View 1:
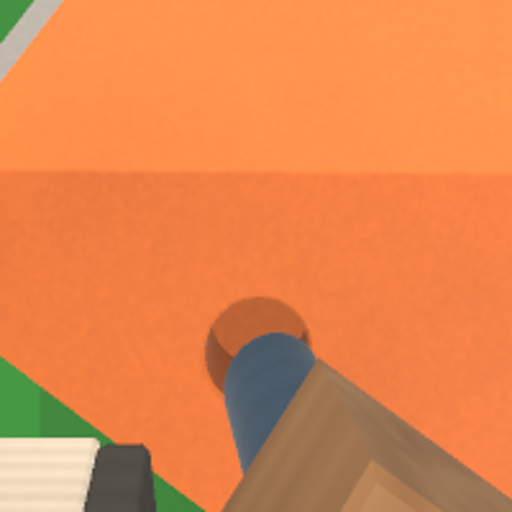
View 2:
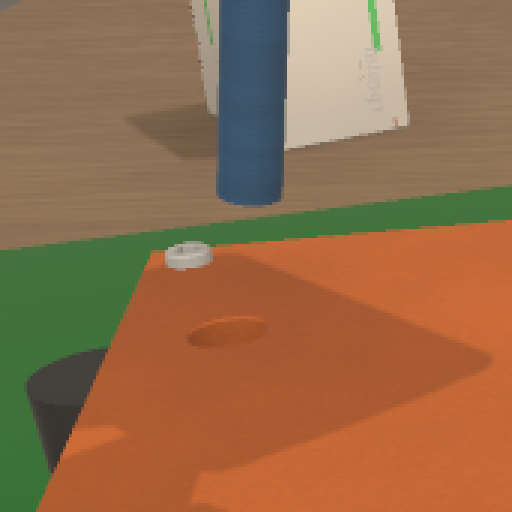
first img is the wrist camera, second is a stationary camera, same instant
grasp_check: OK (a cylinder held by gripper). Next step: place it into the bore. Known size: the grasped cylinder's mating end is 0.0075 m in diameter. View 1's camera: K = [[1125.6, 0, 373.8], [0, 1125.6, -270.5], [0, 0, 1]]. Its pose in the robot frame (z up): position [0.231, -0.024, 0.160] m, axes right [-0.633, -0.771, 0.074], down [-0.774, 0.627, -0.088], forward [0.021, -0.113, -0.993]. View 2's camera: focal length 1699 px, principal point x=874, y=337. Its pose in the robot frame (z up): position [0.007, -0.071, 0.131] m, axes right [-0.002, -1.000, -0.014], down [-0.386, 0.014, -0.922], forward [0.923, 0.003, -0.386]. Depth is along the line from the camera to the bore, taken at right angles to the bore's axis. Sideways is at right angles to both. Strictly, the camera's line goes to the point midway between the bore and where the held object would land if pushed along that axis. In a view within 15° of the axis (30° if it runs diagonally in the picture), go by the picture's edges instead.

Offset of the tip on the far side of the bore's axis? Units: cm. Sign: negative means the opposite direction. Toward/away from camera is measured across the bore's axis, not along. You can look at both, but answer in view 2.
0.09
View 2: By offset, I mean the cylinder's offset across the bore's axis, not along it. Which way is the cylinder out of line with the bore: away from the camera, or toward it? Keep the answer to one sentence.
It is out of line away from the camera.
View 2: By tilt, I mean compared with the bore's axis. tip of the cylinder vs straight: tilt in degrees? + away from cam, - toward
+5°
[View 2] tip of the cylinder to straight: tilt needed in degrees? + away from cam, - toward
-5°
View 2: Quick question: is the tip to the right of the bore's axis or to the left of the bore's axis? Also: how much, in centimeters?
Right, 0.50 cm
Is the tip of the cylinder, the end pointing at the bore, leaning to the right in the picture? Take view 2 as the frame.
No
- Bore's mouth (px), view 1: x=257, y=352
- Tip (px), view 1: x=272, y=386
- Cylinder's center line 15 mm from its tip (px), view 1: x=306, y=473
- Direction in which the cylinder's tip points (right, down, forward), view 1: [-0.23, 0.19, 0.96]
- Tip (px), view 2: x=249, y=194
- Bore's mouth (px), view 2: x=228, y=332
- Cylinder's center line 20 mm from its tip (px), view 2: x=254, y=29
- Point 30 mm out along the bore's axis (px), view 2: x=185, y=87
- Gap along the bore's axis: 1.64 cm
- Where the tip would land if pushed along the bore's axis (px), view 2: x=270, y=323
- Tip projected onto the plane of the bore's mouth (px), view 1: x=275, y=297
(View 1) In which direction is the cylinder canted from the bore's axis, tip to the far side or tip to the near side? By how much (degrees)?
Far side, 6°
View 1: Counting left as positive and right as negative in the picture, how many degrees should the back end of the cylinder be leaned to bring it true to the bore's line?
9°
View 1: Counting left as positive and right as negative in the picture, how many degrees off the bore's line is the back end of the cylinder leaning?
-9°
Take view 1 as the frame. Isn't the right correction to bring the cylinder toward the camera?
No
